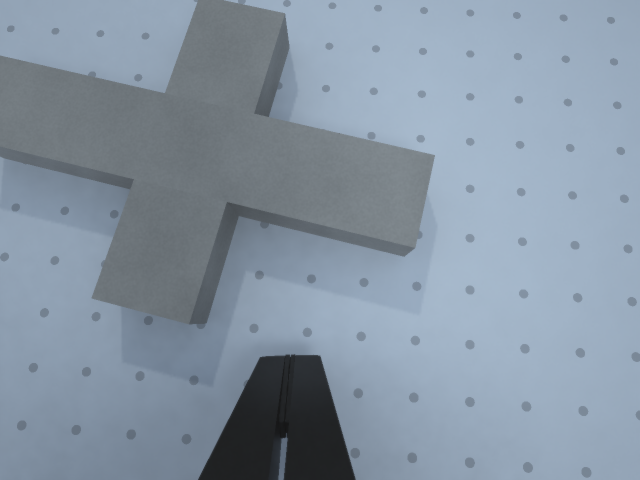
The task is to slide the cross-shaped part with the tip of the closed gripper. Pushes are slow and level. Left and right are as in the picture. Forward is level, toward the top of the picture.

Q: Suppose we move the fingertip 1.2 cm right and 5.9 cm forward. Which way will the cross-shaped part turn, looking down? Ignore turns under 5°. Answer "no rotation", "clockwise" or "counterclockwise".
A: counterclockwise

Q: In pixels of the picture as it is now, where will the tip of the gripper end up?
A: (331, 162)

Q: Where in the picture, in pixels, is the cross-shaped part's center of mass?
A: (203, 156)

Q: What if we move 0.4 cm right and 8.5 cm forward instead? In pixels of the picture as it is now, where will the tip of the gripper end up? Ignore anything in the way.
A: (308, 85)

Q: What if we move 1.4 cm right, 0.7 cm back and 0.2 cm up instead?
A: (343, 391)
